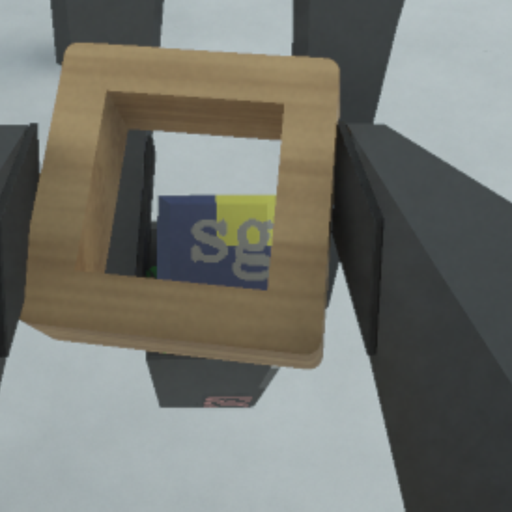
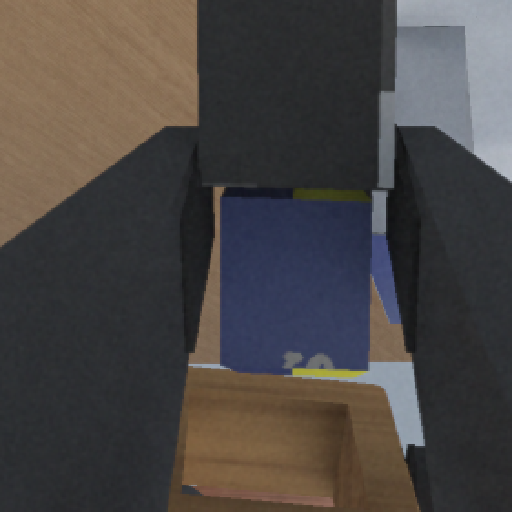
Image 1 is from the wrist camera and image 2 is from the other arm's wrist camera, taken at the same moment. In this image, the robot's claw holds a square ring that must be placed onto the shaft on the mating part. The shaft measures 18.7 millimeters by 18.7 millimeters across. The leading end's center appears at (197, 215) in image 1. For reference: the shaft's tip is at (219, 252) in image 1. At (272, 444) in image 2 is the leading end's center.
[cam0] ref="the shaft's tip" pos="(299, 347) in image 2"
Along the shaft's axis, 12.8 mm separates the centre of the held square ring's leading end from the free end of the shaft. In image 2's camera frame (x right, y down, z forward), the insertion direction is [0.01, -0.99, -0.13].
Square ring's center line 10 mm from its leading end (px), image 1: (187, 196)
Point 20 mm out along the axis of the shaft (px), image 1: (223, 217)
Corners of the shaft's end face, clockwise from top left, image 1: (170, 204), (266, 203), (270, 303), (169, 303)
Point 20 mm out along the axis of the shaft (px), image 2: (298, 485)
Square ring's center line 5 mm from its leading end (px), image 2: (267, 478)
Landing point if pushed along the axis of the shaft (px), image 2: (273, 354)
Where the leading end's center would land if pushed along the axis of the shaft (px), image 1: (196, 238)

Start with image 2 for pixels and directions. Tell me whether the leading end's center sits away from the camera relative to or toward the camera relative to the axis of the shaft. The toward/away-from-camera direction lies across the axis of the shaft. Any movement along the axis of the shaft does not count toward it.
Toward

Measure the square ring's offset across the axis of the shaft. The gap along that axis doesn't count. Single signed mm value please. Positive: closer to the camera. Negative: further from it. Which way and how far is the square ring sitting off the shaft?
1.9

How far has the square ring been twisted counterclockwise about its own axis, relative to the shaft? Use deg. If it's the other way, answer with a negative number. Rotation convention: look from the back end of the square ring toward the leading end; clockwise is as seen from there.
-8

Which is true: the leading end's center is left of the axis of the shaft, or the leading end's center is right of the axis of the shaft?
Left

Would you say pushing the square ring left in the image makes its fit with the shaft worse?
Yes

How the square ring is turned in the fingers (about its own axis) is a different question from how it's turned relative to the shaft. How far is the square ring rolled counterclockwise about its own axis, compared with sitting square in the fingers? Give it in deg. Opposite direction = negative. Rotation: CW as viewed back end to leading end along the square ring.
-8

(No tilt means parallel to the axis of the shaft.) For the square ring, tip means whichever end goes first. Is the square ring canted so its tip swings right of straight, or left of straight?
Right

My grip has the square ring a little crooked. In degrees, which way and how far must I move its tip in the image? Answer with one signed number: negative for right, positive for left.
8°
